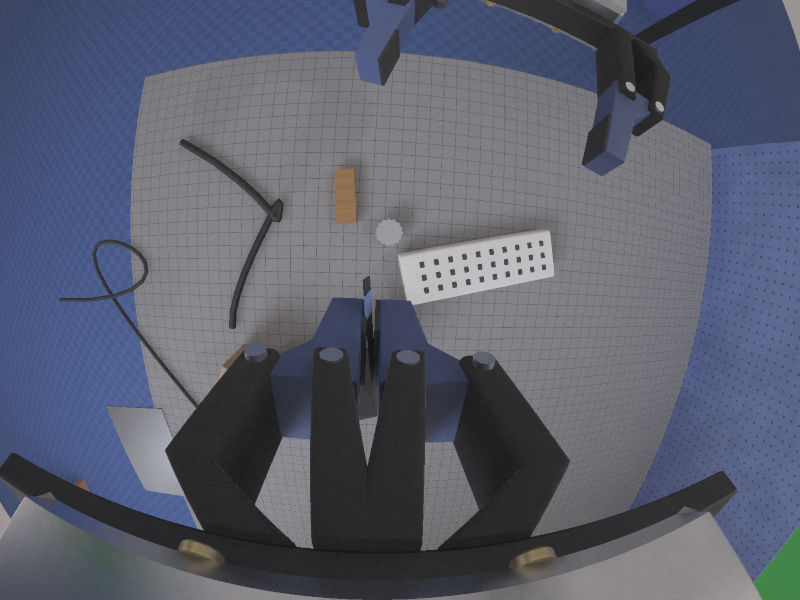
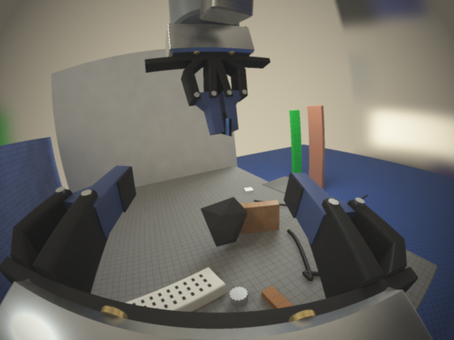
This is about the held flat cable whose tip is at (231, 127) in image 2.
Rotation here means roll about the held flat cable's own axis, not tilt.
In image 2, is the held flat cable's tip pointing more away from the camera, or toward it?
toward
